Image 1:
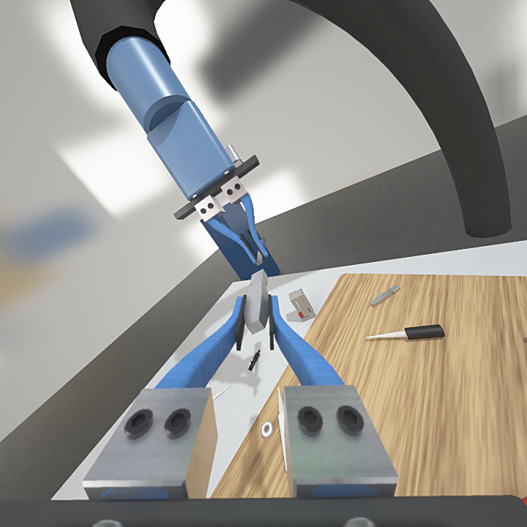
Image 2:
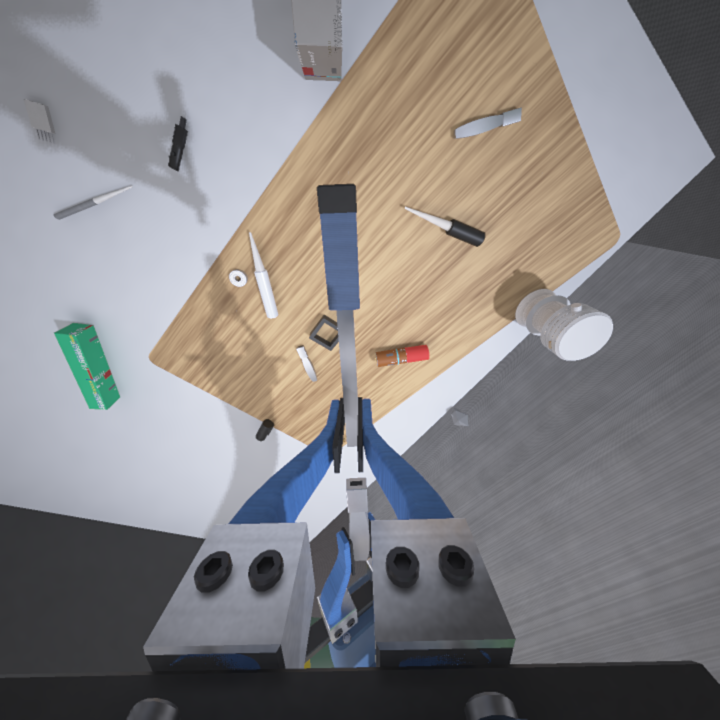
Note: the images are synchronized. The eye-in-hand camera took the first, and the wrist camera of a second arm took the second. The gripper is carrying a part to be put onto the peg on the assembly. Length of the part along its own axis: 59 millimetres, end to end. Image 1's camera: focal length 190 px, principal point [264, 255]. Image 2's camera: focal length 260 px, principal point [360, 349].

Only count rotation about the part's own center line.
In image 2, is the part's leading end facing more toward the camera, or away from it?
Toward

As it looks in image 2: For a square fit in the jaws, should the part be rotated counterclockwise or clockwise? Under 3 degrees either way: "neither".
Counterclockwise

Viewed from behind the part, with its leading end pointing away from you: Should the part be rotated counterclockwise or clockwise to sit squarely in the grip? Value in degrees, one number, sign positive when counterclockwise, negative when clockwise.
-29
